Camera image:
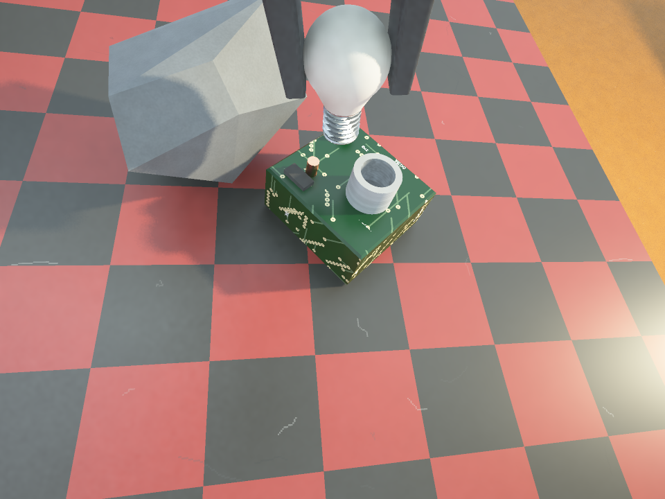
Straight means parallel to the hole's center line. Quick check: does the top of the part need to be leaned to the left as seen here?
No.
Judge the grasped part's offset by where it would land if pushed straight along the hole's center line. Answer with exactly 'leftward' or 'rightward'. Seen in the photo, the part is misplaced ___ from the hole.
leftward
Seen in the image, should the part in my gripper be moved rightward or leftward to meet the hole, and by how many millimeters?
Rightward, 17 mm
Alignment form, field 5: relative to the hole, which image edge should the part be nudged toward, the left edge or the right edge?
Right edge
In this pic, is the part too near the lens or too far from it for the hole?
Too far
